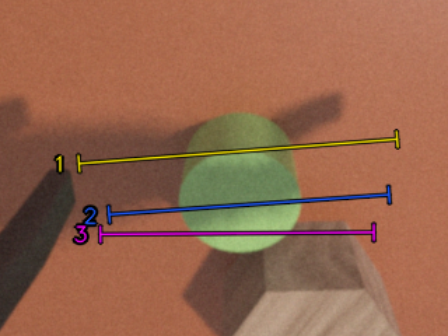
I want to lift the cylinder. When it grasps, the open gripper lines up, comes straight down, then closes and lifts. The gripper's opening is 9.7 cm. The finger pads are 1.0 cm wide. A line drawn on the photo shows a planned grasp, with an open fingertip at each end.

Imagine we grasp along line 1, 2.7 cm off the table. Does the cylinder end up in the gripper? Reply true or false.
false
